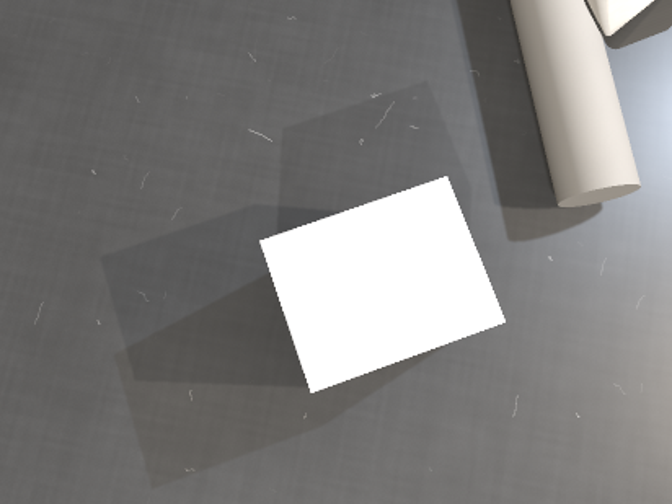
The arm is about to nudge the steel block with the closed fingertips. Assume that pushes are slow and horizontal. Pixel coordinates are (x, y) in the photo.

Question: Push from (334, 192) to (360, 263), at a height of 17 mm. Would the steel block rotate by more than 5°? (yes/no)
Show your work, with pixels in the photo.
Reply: In the photo, it goes mostly down.
The center of mass is at (374, 292). Projected to the push's height, it's at (372, 296).
The push's line passes through the center of mass.
Pushing down, through the center of mass, slides it with almost no turn.
Answer: no
